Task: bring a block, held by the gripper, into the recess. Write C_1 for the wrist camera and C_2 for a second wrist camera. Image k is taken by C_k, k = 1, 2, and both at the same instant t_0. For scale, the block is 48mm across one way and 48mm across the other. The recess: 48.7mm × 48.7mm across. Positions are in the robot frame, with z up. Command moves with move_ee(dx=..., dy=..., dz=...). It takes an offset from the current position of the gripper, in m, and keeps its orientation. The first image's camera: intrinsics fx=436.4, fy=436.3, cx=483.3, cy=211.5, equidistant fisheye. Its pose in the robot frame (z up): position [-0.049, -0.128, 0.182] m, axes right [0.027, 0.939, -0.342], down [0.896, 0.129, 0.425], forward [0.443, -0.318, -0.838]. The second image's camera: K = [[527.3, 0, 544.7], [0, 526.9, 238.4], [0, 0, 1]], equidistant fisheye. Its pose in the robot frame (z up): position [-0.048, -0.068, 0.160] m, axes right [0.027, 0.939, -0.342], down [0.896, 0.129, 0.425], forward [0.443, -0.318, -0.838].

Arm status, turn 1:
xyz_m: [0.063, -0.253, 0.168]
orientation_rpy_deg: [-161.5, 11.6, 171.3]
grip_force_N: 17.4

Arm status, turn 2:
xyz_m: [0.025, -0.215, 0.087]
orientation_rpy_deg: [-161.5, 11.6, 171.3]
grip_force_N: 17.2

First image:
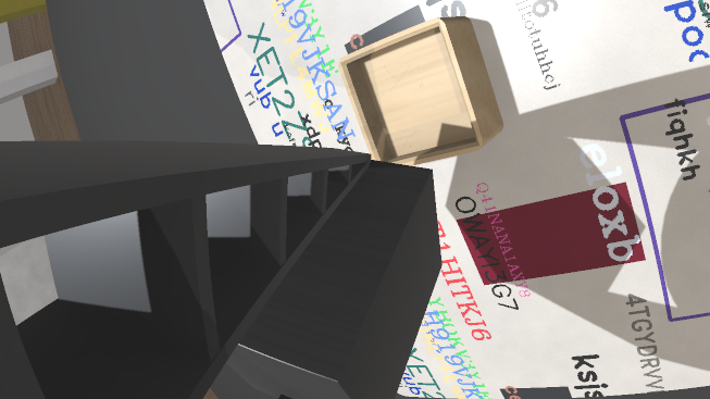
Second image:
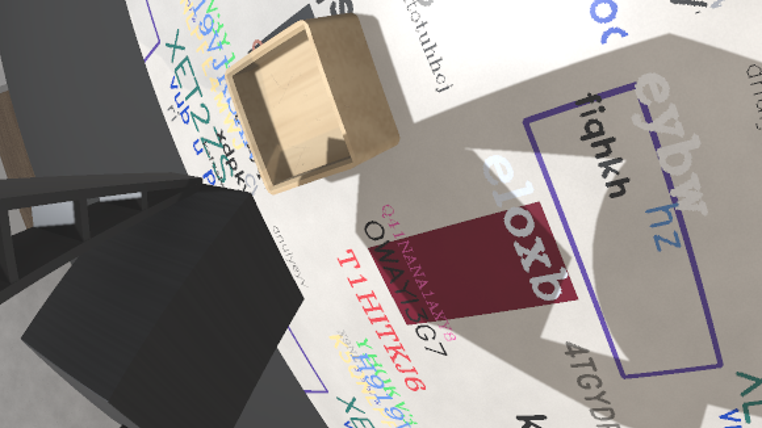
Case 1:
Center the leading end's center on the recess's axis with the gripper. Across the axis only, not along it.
move_ee(dx=-0.029, dy=-0.008, dz=0.000)

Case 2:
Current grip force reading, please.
17.2 N

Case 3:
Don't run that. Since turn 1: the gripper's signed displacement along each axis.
[-0.038, 0.038, -0.081]
